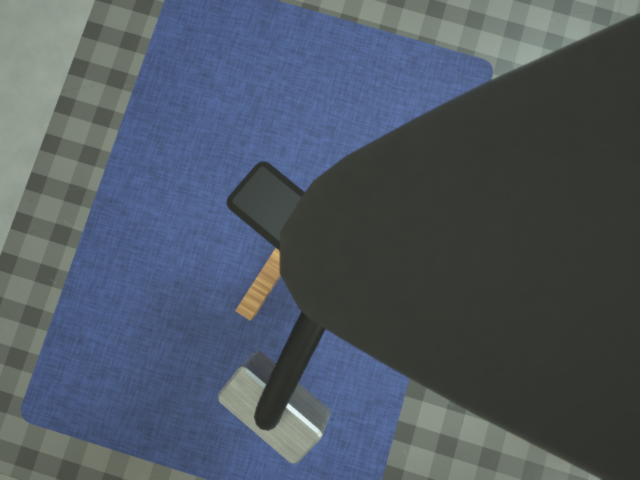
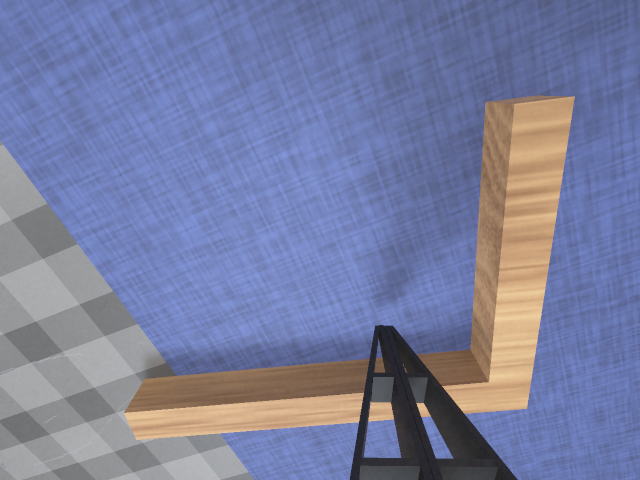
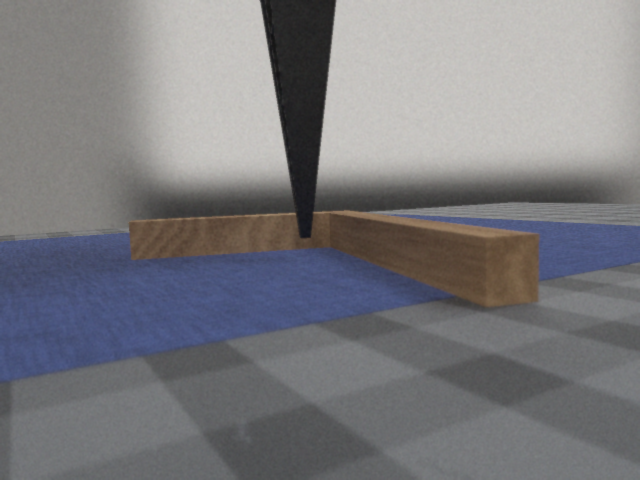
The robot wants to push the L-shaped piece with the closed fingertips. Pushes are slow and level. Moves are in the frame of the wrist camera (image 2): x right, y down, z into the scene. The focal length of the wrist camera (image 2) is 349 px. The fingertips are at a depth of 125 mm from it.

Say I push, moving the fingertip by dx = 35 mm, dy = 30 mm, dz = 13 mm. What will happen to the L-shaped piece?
It slides, and turns clockwise by about 10° (seen from above).

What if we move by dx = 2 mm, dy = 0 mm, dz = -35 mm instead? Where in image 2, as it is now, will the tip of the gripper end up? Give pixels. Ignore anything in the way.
(415, 364)

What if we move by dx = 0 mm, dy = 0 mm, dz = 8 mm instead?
(378, 324)
